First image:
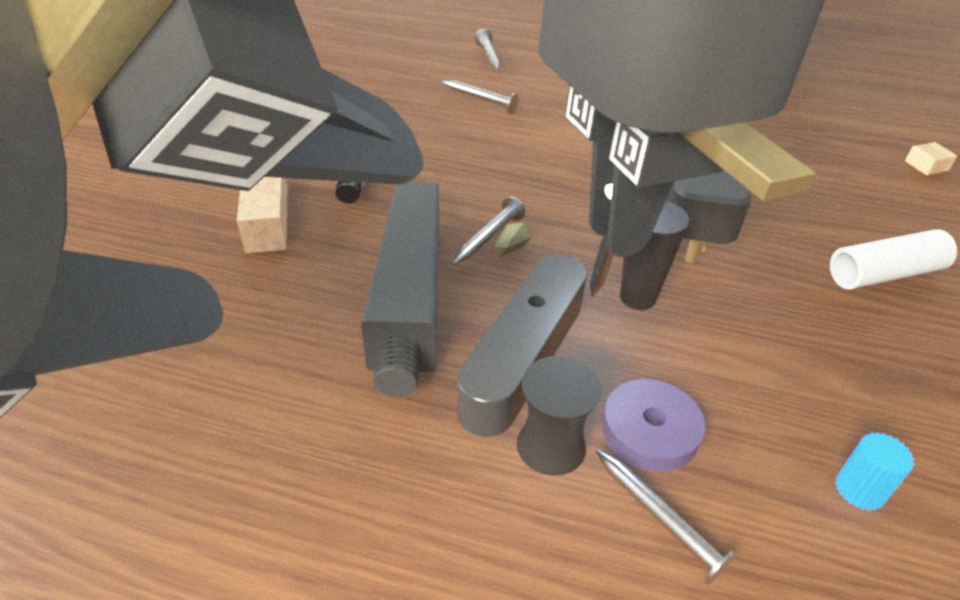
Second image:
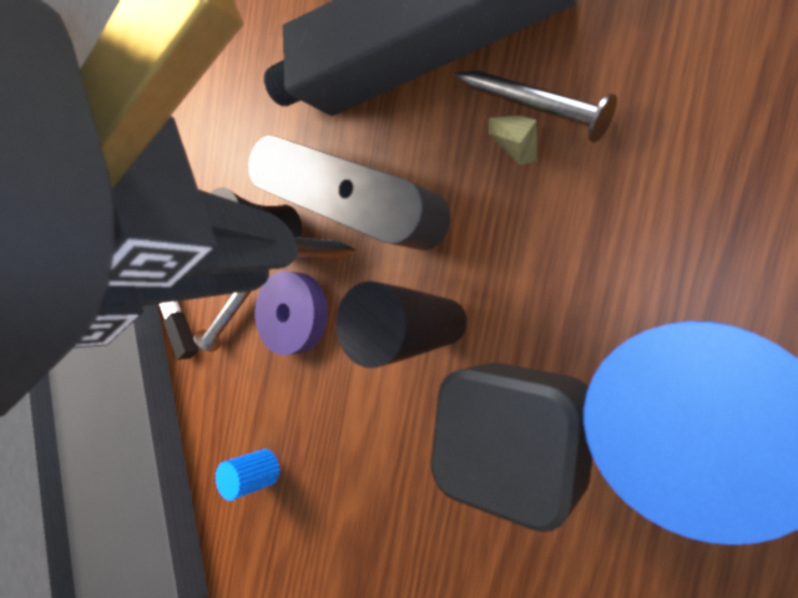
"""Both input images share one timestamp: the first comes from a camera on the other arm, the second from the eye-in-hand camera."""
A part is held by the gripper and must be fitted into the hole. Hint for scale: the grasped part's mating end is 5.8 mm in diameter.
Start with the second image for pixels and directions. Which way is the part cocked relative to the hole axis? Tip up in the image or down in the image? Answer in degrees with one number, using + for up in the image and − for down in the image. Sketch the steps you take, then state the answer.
Tip at (355,250)
20 mm back along its center line: (309,247)
If it were straight, that would be at (314,243)
The difference has a component of 5.5 px down in the image
At about 3.31 px/mm, that's 5.5 / 3.31 = 1.7 mm
Its tail end leans asin(1.7 / 20) = 5° that way, so its tip points up in the image
So: +5
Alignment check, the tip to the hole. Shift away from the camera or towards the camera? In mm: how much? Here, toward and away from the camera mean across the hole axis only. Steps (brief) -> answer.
The second image: tip at (355,250), hole at (345,188)
The first image: tip at (592,296), hole at (536,301)
Let g be the gap along the axis, d the offset away from the second image's camera, and s the offset downward in the second image
s ≈ 19.3 mm
In the second image it looks -9.1 mm out along the axis: 0.67 g + 0.74 d - 0.06 s = -9.1
In the first image it looks 4.4 mm out along the axis: 0.74 g - 0.65 d - 0.15 s = 4.4
Solving: g = 0.2 mm, d = -10.9 mm
So: 10.9 mm away
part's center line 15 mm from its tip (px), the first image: (600,269)
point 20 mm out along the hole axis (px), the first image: (541,261)
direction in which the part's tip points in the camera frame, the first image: [-0.08, 0.67, 0.74]
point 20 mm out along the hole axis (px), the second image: (303,174)
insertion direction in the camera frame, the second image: [0.55, 0.02, 0.83]
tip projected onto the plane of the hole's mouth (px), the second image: (356,250)
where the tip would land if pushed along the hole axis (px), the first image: (592,297)
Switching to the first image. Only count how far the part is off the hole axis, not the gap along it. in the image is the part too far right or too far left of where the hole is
too far right
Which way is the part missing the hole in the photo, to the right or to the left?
It's missing it to the right.
